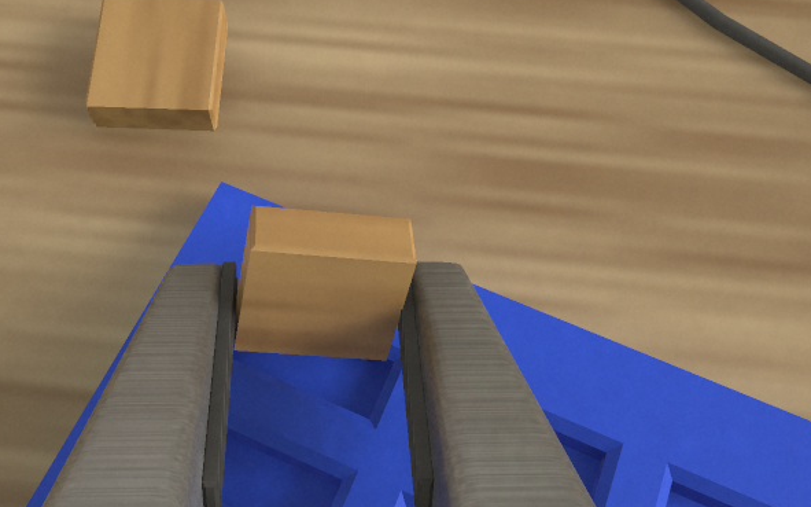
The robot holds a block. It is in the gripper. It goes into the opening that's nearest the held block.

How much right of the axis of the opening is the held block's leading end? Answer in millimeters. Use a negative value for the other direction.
-0.2
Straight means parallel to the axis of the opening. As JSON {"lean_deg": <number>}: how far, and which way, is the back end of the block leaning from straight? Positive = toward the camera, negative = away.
{"lean_deg": -14}
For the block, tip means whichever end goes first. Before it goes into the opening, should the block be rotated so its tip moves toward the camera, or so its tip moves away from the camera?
It should be rotated so its tip moves away from the camera.
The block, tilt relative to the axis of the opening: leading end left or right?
left
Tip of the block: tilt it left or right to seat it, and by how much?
Right by 6°
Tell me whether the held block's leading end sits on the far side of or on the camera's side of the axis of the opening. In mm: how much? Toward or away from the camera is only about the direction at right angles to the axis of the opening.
0.0 mm
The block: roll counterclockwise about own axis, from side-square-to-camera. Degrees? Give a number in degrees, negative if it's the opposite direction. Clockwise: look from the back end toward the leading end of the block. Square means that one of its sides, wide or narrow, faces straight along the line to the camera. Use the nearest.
12
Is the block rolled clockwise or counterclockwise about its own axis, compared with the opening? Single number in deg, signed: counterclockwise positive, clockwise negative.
25
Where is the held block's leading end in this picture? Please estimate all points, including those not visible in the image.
(309, 335)
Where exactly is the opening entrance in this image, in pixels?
(309, 354)
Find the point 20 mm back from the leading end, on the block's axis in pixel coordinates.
(333, 234)
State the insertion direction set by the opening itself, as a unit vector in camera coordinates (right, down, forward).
[-0.05, 0.59, 0.80]
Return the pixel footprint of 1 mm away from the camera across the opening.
6.7
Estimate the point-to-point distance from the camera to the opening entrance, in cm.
16.1 cm
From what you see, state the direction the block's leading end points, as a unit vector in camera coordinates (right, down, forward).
[-0.16, 0.76, 0.63]
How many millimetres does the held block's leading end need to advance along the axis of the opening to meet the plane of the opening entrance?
6.1 mm
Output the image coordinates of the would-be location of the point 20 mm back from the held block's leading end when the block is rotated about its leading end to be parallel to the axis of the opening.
(314, 264)
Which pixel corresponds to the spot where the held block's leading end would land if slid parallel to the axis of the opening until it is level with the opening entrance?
(308, 353)
